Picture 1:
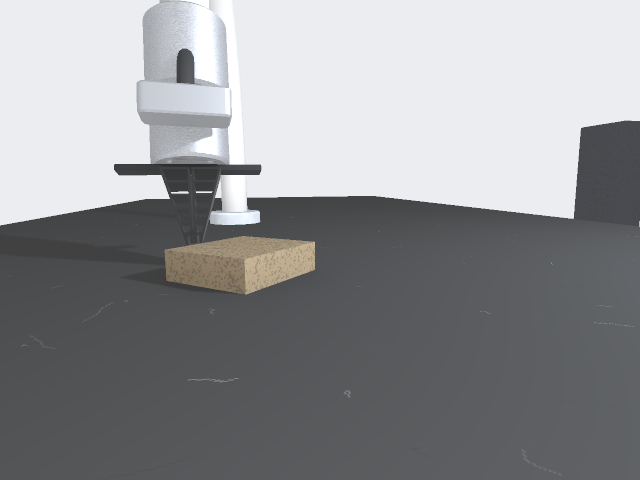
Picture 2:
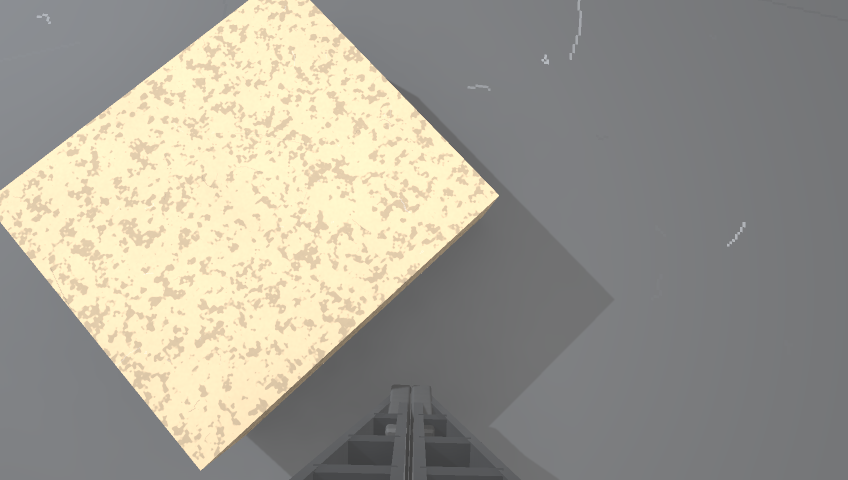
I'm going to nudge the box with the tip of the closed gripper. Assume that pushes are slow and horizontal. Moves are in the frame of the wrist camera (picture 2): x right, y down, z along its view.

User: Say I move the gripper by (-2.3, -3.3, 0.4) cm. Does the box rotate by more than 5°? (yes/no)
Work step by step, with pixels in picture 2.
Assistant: The push goes from (410, 422) to (320, 286).
In picture 2, it goes mostly up.
The center of mass is at (264, 210).
The push's line passes through the center of mass.
Pushing up, through the center of mass, slides it with almost no turn.
Answer: no

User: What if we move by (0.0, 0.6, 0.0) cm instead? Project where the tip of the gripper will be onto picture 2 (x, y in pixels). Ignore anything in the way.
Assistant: (410, 445)

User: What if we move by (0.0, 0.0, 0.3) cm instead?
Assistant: (410, 416)
